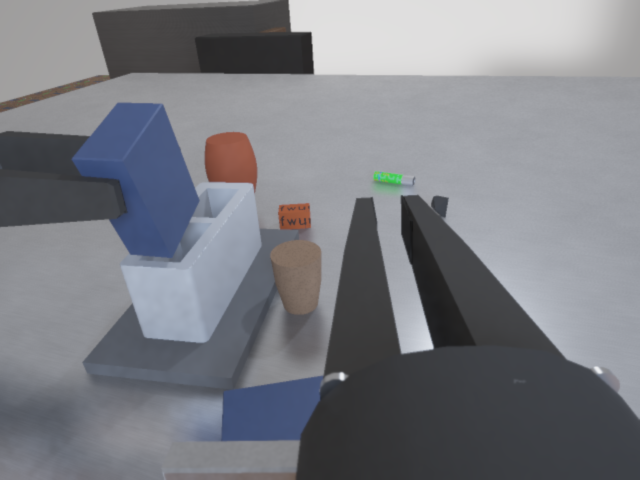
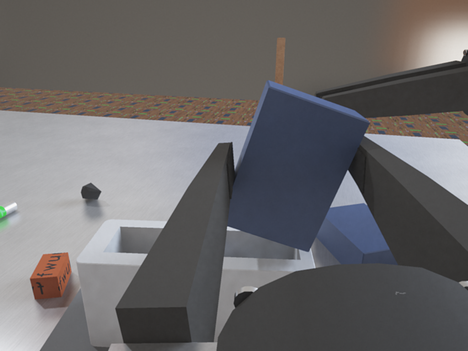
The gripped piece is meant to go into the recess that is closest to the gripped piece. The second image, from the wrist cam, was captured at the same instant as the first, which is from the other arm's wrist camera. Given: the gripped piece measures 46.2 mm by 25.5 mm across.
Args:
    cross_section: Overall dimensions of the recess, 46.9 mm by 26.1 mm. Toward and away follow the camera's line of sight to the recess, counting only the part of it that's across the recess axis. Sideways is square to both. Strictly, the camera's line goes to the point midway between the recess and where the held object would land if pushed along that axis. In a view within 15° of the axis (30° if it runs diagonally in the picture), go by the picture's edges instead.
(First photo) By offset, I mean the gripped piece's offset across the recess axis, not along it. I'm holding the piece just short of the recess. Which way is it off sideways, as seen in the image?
Left.
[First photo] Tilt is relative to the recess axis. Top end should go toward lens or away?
away
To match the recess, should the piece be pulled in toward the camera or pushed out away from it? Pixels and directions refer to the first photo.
Pushed out
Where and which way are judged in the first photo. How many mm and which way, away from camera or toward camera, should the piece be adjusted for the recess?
2.9 mm away from the camera.
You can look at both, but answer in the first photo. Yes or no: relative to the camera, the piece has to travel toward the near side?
No
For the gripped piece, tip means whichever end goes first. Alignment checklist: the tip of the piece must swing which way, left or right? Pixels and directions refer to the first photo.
left
